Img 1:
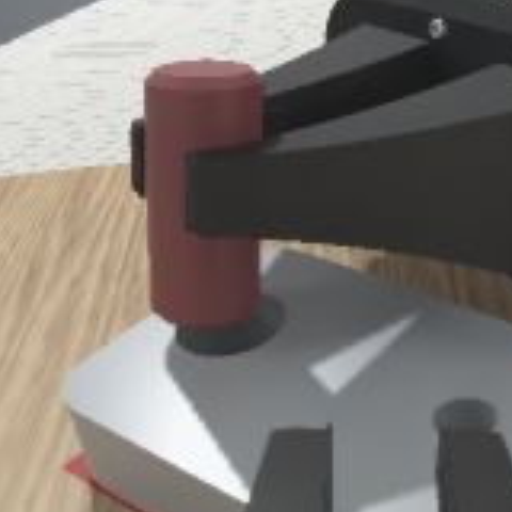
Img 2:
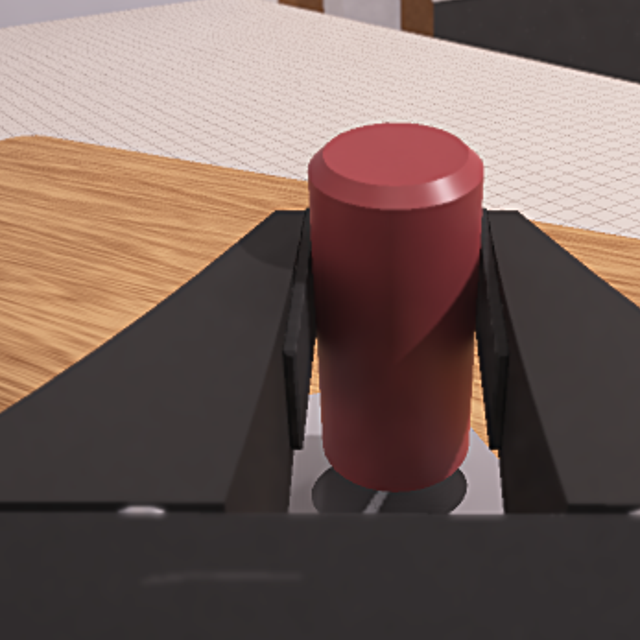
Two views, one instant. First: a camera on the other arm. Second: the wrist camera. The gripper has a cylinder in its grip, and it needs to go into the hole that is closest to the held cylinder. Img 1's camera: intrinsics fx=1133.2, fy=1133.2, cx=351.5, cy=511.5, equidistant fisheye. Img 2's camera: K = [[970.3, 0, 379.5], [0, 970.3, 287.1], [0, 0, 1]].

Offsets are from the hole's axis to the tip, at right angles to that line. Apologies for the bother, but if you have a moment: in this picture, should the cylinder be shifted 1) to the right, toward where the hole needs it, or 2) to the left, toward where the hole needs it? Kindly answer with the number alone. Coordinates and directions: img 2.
2

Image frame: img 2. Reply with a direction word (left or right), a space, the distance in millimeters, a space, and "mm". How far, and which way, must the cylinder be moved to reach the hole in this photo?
left 1.5 mm

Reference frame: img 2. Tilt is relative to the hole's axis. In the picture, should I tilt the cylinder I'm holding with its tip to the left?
No

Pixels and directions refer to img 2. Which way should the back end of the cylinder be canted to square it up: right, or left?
It should be canted left.

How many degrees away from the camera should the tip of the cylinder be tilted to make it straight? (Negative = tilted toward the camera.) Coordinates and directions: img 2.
-14°

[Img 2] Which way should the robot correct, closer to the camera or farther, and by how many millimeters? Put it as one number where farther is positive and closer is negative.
-4.2 mm
